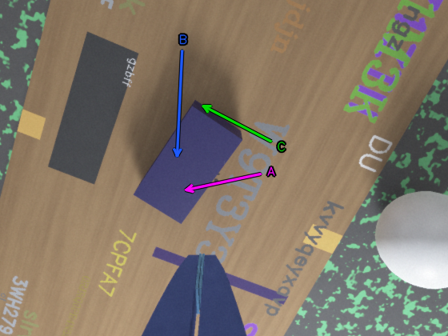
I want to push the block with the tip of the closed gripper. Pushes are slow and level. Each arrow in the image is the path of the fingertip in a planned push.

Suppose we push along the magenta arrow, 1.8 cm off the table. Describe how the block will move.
It slides, and turns clockwise by about 25° (seen from above).
